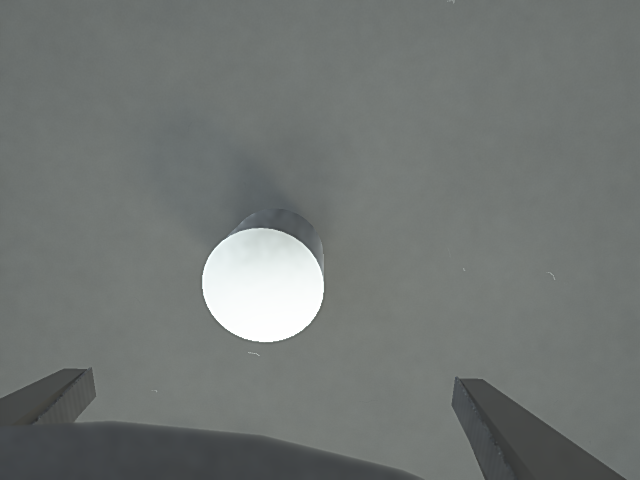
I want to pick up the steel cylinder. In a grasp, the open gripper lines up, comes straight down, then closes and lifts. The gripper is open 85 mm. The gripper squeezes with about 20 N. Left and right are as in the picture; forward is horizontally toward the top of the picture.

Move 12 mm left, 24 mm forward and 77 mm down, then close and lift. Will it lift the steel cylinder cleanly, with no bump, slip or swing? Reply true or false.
false

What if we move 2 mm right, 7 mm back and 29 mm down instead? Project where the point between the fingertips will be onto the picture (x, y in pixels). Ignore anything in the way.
(293, 348)

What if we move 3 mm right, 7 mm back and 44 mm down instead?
(298, 326)
